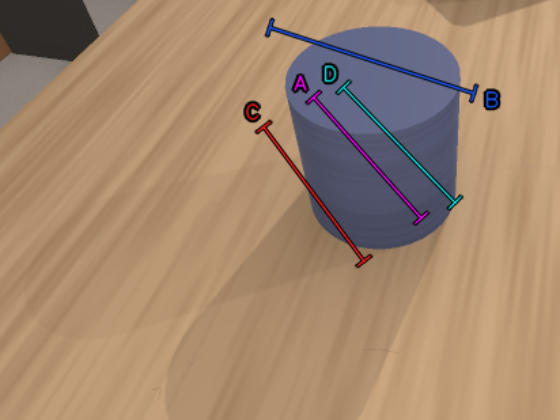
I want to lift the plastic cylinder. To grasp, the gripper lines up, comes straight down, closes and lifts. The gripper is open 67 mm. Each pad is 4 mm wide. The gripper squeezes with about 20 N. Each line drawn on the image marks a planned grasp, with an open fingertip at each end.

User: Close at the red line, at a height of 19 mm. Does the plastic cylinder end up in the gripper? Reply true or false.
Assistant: false
